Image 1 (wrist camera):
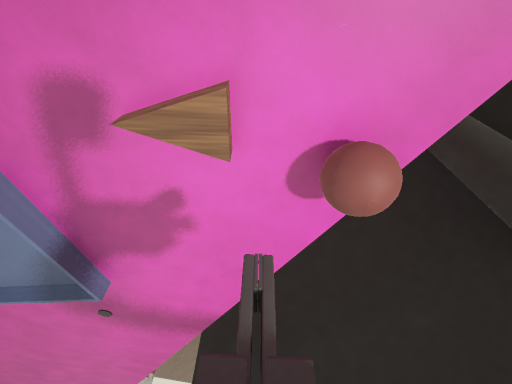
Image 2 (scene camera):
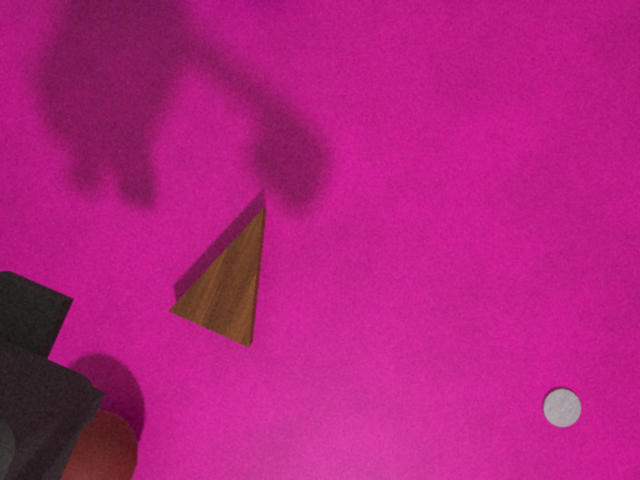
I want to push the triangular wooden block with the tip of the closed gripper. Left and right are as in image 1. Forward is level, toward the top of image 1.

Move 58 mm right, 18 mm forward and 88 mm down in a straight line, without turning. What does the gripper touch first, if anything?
The ball
